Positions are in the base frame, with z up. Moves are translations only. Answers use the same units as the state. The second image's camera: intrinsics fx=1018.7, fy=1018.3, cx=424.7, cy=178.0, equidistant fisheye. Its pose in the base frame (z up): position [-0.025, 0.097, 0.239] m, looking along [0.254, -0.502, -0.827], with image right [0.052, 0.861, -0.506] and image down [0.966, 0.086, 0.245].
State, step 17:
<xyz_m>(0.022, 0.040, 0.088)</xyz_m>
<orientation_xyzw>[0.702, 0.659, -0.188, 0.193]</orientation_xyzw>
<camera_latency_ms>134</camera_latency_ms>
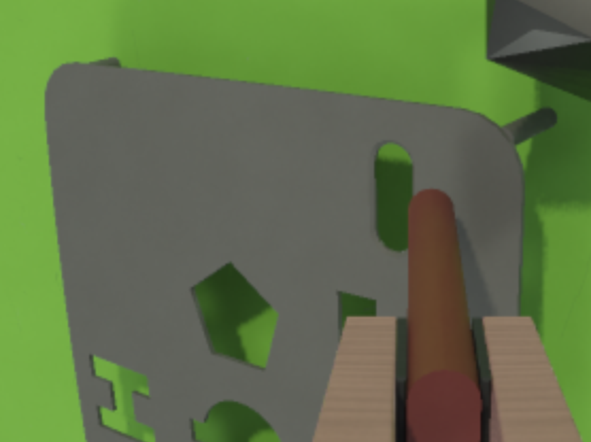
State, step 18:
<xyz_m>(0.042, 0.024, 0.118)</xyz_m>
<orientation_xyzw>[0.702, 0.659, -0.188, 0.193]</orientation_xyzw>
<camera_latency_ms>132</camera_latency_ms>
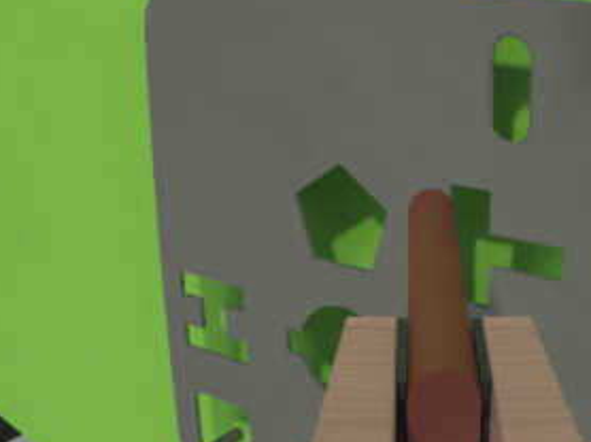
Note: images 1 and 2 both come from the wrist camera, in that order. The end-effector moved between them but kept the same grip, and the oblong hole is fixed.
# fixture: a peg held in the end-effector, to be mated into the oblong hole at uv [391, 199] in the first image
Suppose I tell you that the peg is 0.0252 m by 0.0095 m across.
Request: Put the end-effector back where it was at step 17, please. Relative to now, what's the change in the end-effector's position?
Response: (-0.020, 0.016, -0.030)
